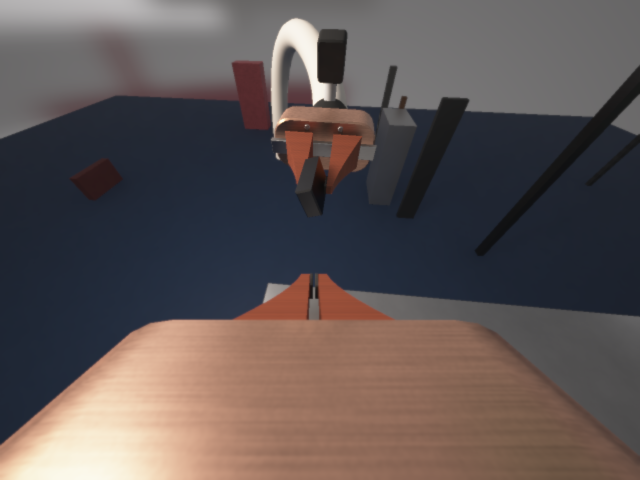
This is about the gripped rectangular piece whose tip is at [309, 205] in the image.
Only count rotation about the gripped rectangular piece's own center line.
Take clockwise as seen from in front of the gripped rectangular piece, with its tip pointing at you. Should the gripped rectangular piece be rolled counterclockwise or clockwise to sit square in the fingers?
clockwise
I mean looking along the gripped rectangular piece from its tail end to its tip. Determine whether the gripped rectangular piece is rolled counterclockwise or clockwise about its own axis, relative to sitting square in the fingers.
clockwise
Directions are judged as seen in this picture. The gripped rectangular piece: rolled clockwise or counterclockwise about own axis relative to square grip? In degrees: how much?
20.0° counterclockwise
